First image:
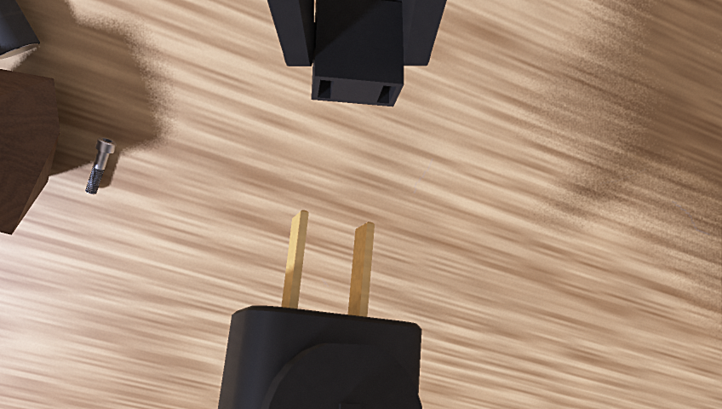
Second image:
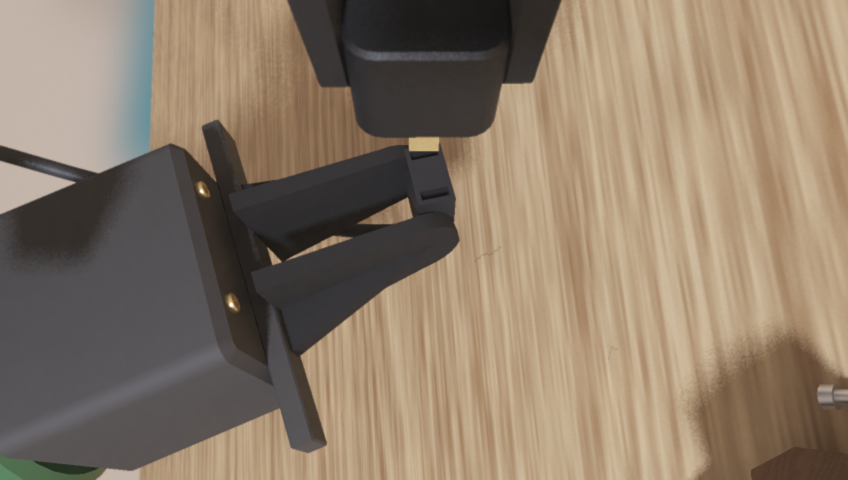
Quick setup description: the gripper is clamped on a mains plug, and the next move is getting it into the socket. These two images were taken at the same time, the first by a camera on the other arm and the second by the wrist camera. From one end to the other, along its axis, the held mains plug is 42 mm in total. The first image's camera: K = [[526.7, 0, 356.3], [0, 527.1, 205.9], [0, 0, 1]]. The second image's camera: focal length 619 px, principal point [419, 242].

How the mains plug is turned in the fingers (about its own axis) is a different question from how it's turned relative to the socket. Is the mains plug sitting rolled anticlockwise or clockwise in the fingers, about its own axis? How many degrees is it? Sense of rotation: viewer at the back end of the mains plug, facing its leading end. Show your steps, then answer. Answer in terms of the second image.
Across its leading end, its midline runs from [409, 124] to [437, 123]
Square in the fingers, that would run from [409, 124] to [437, 123]
So it's rolled about 0°
Answer: 0 degrees
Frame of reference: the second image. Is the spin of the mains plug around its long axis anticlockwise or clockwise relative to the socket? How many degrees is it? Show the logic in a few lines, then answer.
Across its leading end, its midline runs from [409, 124] to [437, 123]
Matched to the socket, that would run from [409, 126] to [437, 121]
So it's rolled about 12° clockwise
Answer: 12 degrees clockwise
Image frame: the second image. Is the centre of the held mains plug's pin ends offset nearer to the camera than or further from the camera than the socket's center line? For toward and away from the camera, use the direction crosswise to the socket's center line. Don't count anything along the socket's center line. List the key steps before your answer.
The second image: leading end at [423, 123], socket at [429, 173]
The first image: leading end at [333, 219], socket at [356, 92]
Let g be the gap along the axis, d the offset away from the second image's camera, and s the offset to the right in the second image
s ≈ -1.3 mm
In the second image it looks 10.9 mm out along the axis: 0.53 g + 0.85 d + 0.01 s = 10.9
In the first image it looks 23.3 mm out along the axis: 0.88 g + 0.16 d + 0.44 s = 23.3
Solving: g = 28.0 mm, d = -4.6 mm
Answer: nearer
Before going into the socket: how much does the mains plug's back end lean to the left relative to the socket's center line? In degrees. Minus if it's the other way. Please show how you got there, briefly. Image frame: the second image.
Leading end at [423, 123]
30 mm back along its center line: [425, 31]
If it were straight, that would be at [421, 22]
The difference has a component of 3.8 px to the right
At about 5.63 px/mm, that's 3.8 / 5.63 = 0.7 mm
Its back end leans asin(0.7 / 30) = 1° that way, so its leading end points to the left
Answer: -1
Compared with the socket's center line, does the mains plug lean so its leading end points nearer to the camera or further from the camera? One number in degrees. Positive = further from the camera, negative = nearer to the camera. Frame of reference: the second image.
4
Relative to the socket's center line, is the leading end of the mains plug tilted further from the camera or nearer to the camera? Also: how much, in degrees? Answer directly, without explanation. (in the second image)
4 degrees further
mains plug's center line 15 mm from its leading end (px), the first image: [325, 300]
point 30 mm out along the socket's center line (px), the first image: [353, 234]
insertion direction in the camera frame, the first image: [0.02, -0.96, 0.27]
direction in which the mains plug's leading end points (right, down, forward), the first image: [0.09, -0.96, 0.28]
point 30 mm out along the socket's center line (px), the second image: [428, 101]
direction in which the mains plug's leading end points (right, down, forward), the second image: [0.00, 0.37, 0.93]
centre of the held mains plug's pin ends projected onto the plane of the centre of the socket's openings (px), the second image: [424, 187]
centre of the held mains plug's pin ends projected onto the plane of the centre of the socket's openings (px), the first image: [337, 85]
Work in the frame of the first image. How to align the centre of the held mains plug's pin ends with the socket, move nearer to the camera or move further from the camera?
further
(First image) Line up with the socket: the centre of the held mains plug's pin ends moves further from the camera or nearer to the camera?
further
